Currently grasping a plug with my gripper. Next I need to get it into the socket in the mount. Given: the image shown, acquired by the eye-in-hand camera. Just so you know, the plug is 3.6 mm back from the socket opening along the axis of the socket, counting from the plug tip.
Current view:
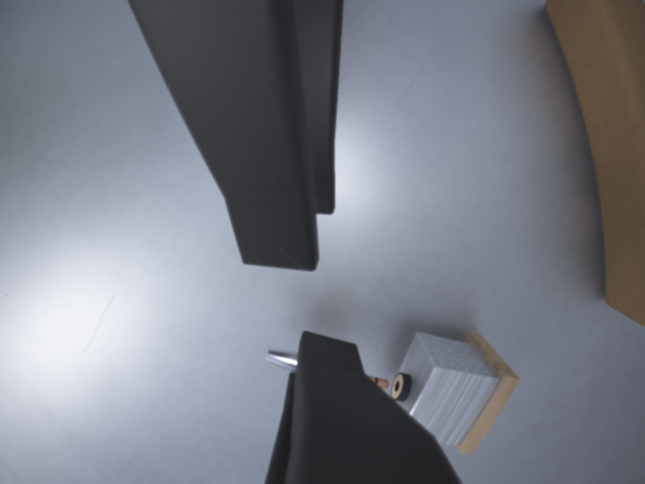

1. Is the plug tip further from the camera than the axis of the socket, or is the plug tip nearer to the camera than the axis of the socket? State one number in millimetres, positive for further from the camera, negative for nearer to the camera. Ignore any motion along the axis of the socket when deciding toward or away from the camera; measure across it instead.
0.1

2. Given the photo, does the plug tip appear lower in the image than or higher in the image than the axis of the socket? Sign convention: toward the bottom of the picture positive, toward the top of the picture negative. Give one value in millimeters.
0.2
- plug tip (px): [387, 384]
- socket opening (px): [397, 386]
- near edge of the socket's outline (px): [399, 386]
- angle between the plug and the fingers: 90°
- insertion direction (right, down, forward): [0.96, 0.29, 0.06]
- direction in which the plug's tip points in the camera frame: [0.95, 0.29, 0.06]
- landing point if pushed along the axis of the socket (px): [397, 386]
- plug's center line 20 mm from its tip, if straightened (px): [331, 372]
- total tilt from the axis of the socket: 0°
